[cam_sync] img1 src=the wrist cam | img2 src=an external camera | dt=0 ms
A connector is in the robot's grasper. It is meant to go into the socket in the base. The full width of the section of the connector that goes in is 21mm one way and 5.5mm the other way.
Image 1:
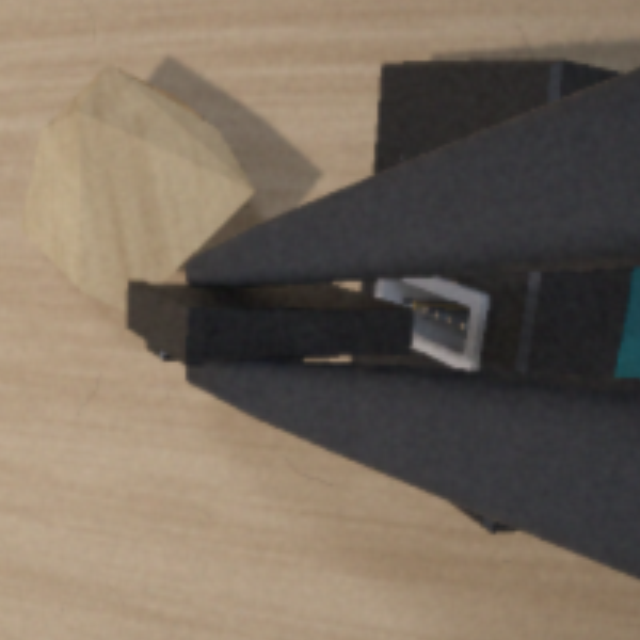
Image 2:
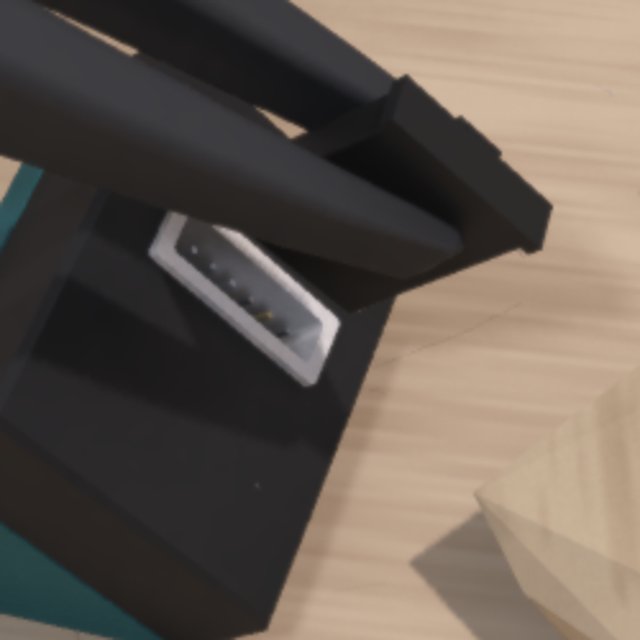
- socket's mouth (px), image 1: (421, 312)
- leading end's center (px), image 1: (369, 317)
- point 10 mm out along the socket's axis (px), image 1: (356, 309)
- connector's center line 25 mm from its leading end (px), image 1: (179, 318)
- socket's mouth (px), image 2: (250, 287)
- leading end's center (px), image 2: (288, 242)
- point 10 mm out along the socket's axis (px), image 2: (311, 265)
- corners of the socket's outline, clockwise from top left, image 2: (191, 208), (324, 323), (308, 364), (172, 249)
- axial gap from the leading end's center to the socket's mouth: 10.3 mm
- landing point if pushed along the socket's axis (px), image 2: (226, 266)
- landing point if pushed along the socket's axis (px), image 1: (437, 319)
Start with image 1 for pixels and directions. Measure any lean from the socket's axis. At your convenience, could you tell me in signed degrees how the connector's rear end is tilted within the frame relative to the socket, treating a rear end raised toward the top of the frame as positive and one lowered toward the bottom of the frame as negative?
-2°
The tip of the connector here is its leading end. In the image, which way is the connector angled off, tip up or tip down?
Tip up
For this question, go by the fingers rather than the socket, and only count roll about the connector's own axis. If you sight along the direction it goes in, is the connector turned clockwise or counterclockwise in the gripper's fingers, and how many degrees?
Clockwise, 9 degrees
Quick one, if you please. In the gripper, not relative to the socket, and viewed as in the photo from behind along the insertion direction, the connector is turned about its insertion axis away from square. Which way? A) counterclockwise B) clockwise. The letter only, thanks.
B
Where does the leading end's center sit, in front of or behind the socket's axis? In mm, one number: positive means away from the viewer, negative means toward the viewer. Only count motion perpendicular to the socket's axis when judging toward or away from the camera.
-3.8
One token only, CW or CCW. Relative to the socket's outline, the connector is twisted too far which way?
CCW
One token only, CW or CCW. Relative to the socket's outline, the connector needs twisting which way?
CW
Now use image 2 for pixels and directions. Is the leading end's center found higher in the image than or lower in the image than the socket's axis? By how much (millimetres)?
higher, 3.2 mm
